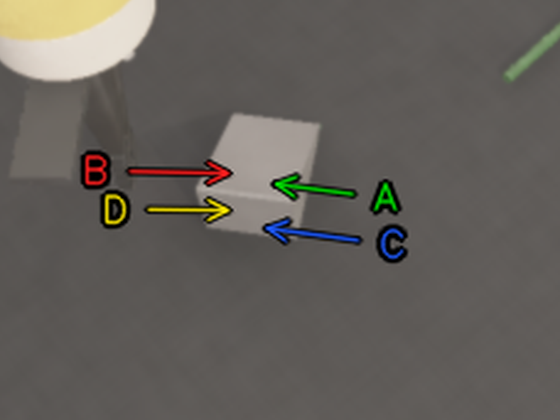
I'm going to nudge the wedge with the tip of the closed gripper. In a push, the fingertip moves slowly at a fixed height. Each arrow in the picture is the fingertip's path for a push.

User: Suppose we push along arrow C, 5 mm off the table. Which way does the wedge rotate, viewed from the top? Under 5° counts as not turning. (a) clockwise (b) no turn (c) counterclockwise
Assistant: a
